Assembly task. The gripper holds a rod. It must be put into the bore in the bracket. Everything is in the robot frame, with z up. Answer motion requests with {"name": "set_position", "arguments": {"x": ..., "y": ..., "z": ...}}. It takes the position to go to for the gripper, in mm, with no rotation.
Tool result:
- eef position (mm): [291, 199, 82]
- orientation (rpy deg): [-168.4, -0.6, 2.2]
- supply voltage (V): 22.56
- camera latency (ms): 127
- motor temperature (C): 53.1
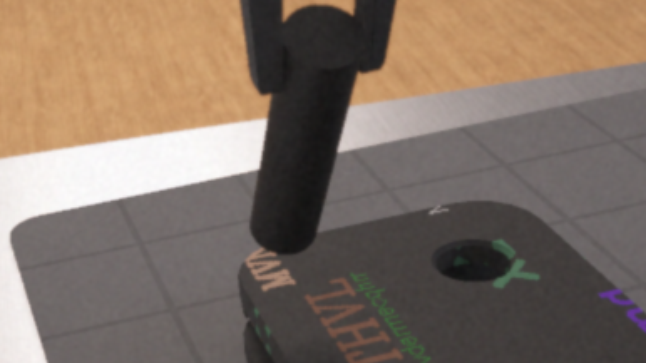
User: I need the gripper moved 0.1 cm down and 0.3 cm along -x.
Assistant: {"name": "set_position", "arguments": {"x": 288, "y": 199, "z": 81}}
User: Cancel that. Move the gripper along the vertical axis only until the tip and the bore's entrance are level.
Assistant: {"name": "set_position", "arguments": {"x": 291, "y": 199, "z": 66}}
